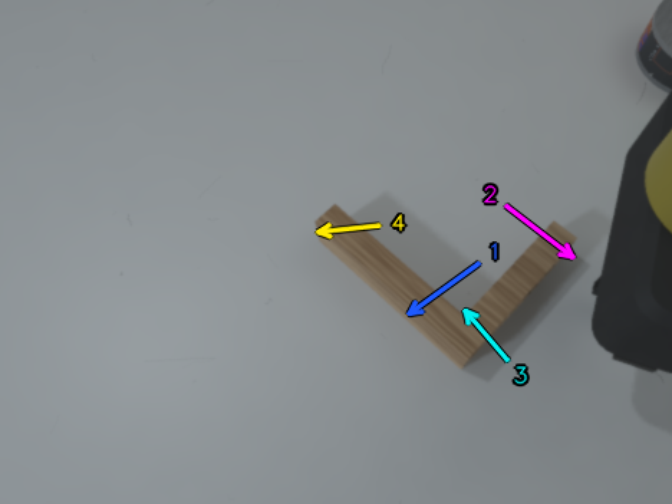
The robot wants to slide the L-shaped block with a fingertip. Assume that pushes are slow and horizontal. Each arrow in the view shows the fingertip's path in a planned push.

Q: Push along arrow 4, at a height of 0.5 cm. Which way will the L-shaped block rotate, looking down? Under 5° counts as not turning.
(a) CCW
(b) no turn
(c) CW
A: a
